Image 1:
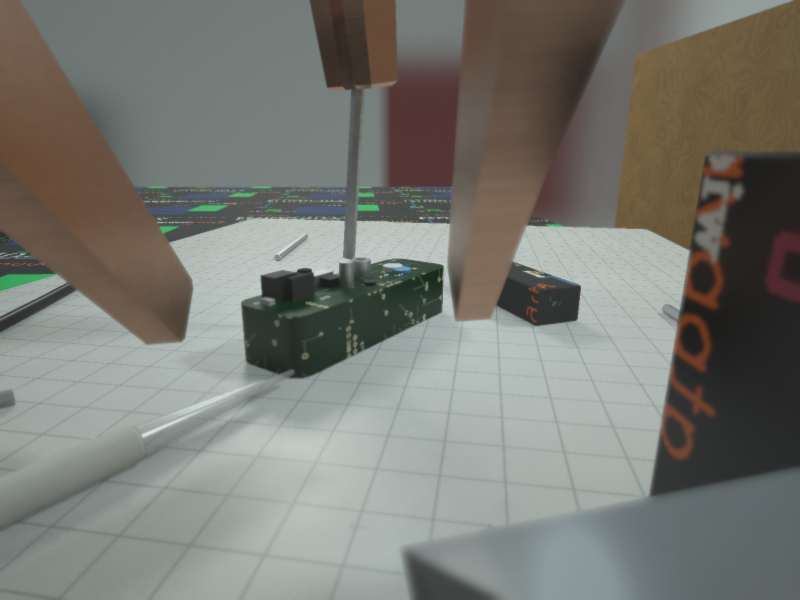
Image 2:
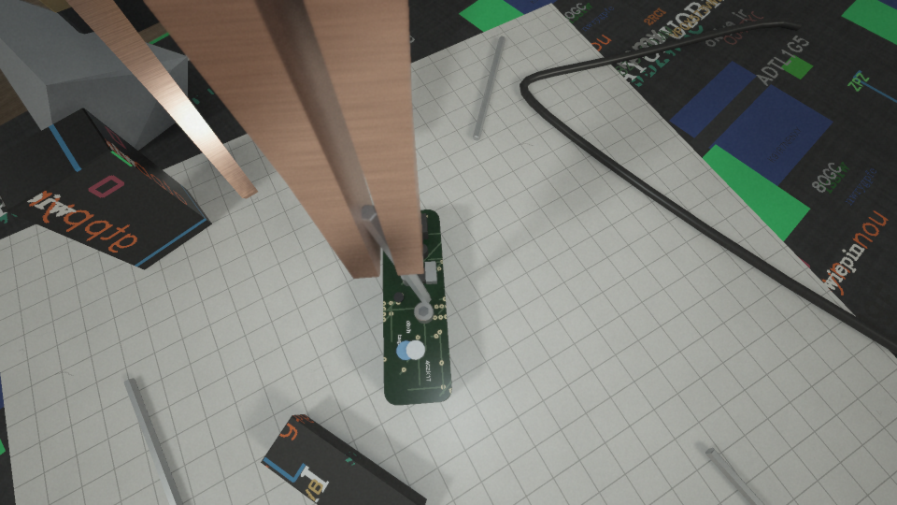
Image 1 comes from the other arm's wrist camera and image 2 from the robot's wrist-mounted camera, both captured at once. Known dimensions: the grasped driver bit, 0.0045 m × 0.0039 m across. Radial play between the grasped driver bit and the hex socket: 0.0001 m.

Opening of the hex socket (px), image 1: (360,259)
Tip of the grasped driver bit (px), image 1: (348,258)
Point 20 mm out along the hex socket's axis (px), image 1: (359,205)
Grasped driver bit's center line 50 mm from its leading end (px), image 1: (356,115)
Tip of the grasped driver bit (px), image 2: (426,299)
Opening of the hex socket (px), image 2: (423,311)
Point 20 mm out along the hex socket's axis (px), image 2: (419,299)
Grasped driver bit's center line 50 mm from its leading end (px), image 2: (399,259)
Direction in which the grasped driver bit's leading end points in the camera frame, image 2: [0.11, 0.35, 0.93]
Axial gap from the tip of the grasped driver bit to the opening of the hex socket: 1.0 mm
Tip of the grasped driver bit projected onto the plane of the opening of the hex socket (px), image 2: (426,299)
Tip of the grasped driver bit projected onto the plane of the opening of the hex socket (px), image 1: (348,260)

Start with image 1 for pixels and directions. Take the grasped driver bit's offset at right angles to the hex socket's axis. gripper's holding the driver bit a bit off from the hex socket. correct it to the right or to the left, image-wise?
to the right

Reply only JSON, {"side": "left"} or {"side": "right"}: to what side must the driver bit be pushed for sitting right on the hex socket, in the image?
{"side": "right"}

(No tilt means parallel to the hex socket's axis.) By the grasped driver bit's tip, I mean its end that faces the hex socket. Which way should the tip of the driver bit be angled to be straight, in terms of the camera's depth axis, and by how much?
Toward the camera, 3°

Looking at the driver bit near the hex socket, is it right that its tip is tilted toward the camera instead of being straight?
No

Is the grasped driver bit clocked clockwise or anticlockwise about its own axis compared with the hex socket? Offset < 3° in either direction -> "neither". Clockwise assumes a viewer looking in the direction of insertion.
Anticlockwise

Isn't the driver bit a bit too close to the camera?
Yes

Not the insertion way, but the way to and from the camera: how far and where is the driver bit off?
2.8 mm too close to the camera

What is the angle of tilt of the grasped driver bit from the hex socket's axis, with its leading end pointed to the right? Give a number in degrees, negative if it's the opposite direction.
-4

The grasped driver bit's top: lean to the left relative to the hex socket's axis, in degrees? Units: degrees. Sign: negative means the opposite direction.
-4

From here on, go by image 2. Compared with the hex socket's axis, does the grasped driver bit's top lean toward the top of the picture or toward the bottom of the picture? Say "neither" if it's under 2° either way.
neither
